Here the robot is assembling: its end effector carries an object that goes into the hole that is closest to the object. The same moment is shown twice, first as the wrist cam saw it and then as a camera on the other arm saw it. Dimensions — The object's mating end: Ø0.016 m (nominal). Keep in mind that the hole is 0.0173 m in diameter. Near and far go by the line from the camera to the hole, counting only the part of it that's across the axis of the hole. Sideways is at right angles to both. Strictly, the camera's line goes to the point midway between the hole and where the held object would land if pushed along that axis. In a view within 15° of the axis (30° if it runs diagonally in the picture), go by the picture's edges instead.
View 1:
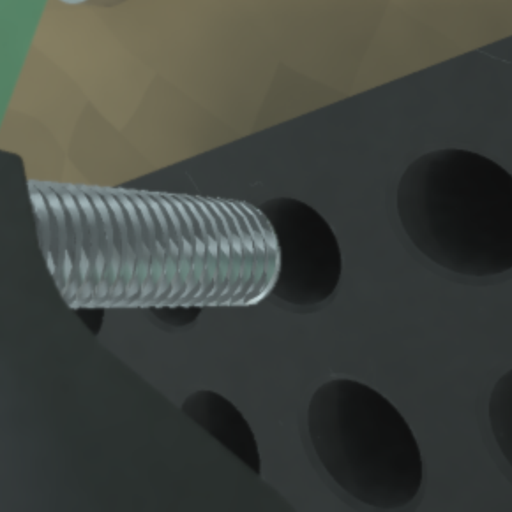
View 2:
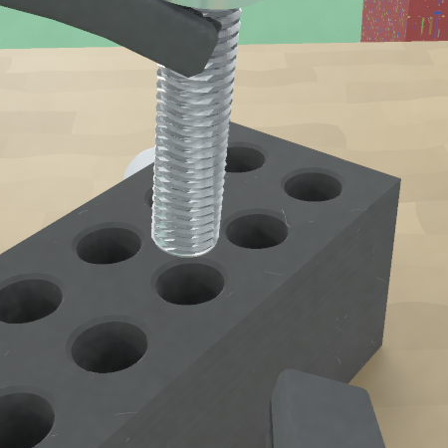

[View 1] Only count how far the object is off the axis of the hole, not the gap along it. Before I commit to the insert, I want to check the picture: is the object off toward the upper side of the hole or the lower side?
It's off toward the upper side in the picture.
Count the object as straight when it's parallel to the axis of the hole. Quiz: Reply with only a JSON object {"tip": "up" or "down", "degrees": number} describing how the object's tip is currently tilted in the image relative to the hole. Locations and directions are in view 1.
{"tip": "down", "degrees": 8.5}
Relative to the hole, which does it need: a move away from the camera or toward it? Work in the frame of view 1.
away
